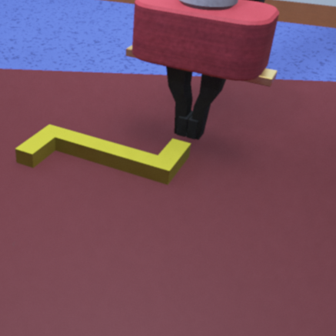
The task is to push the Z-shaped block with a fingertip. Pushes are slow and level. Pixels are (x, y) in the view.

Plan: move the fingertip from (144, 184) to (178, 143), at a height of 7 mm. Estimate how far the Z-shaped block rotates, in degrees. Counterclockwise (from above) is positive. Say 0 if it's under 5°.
40
